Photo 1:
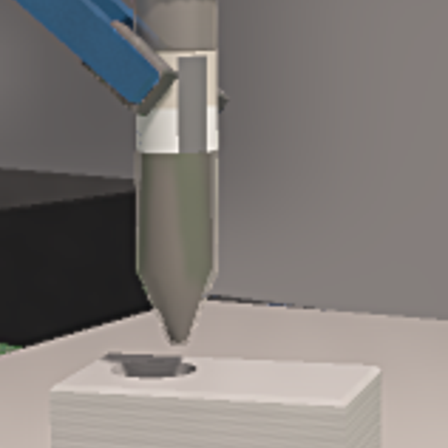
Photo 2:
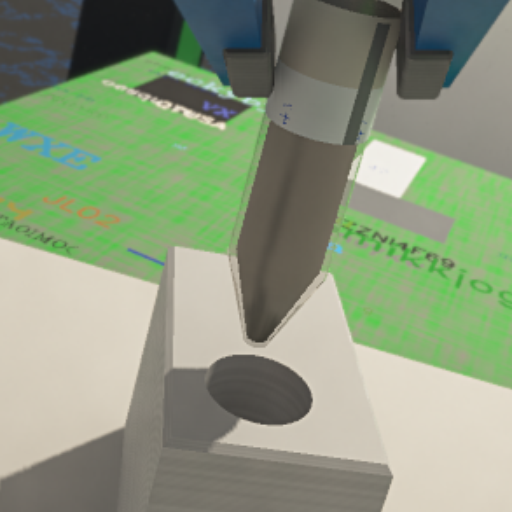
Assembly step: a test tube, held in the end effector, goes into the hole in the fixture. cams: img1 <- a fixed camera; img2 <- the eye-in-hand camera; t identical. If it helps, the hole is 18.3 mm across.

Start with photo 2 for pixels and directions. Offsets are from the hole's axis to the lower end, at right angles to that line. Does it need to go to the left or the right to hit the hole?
right
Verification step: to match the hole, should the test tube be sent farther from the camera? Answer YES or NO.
NO
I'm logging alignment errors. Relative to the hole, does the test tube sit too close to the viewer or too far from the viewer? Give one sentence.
It sits too far from the viewer.
